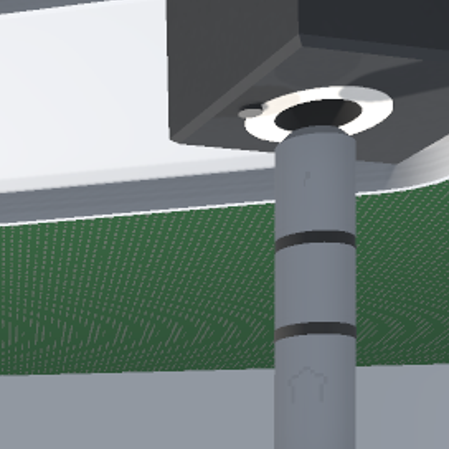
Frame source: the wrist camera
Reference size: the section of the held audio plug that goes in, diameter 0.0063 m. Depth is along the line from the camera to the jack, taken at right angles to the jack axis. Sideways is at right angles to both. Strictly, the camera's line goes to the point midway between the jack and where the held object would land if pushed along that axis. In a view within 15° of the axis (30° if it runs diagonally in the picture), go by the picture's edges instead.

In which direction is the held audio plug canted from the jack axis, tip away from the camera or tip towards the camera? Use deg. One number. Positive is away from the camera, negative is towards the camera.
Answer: -1.7
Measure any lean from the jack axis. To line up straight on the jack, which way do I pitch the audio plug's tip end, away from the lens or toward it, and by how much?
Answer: Away from the lens, 1.7°
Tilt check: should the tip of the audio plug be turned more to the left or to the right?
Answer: left
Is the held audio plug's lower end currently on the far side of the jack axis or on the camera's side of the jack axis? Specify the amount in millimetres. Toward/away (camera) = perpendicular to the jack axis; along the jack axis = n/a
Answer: 3.3 mm to the camera's side
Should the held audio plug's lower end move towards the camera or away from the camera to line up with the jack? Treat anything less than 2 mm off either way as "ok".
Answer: away
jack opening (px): [317, 115]
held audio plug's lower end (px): [315, 135]
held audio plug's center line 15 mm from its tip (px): [314, 312]
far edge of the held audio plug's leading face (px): [315, 143]
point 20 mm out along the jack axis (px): [325, 343]
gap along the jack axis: 2.9 mm
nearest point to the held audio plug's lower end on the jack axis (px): [319, 148]
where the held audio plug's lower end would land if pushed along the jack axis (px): [314, 101]
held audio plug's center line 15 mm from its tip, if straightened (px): [321, 310]
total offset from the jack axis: 3.3 mm
